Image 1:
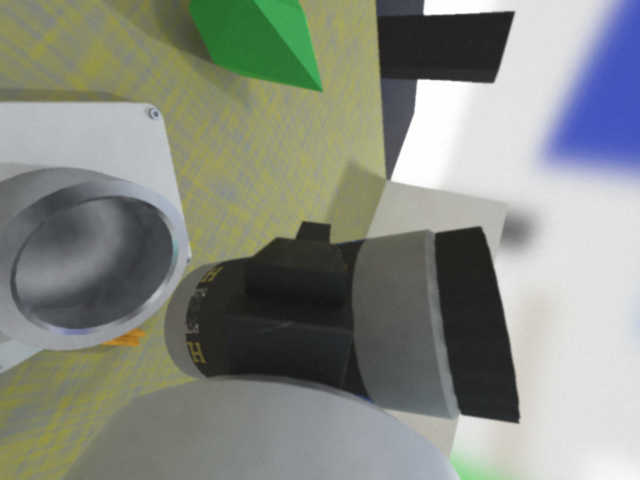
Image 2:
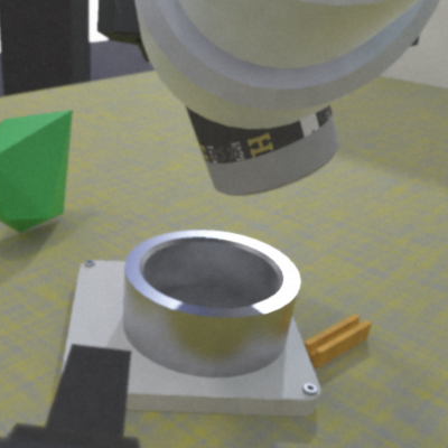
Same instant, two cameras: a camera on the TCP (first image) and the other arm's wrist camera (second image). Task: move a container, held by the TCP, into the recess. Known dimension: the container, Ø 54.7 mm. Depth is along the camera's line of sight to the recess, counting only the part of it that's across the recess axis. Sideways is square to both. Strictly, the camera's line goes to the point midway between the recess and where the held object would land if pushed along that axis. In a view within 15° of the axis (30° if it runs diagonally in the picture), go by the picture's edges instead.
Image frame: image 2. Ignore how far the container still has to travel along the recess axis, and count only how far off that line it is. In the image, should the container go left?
Yes
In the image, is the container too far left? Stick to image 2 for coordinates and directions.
No
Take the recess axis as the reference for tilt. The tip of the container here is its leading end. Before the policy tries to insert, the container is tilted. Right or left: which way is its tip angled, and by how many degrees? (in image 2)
Right, 24.9 degrees
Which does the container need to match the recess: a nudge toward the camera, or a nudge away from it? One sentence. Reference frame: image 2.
It needs a nudge toward the camera.
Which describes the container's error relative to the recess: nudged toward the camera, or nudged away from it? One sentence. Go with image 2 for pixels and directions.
It's nudged away from the camera.
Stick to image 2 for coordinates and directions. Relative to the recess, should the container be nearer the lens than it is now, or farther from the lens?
Nearer
